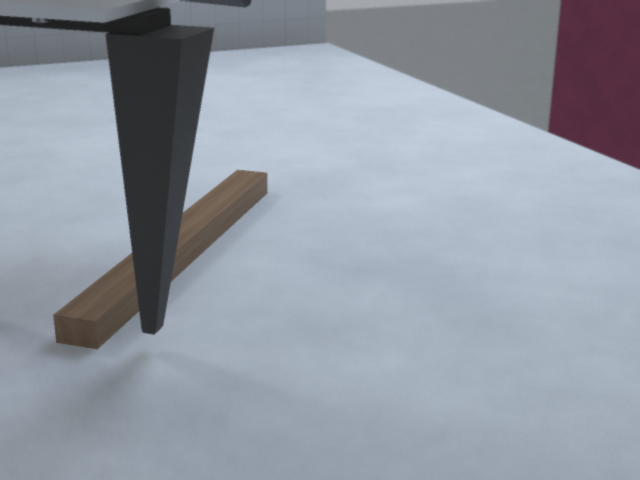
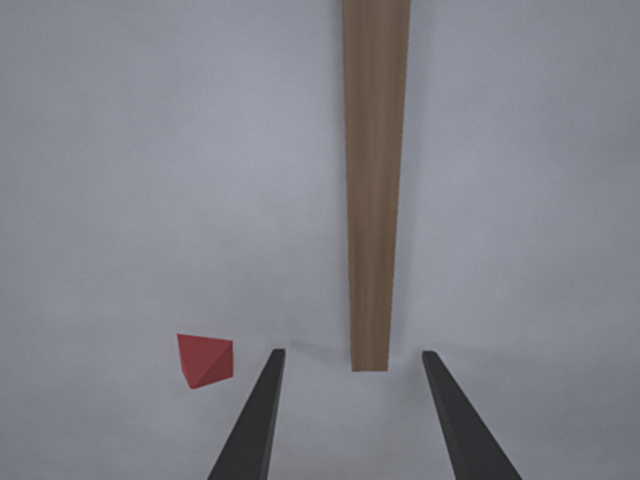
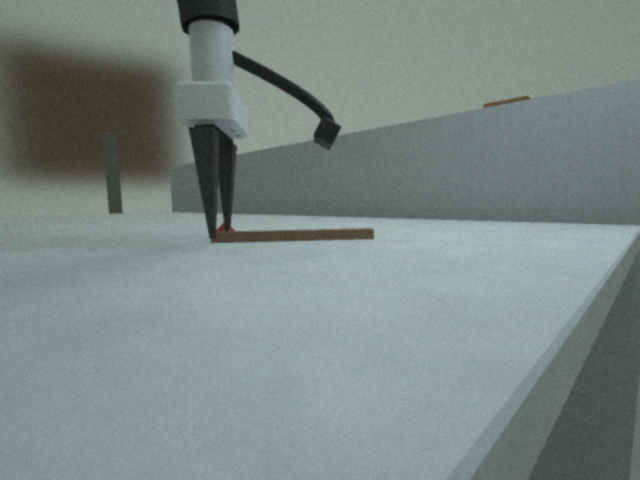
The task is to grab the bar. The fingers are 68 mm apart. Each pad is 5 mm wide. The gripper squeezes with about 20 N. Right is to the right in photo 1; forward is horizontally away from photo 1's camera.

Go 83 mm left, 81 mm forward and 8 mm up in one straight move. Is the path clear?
No.
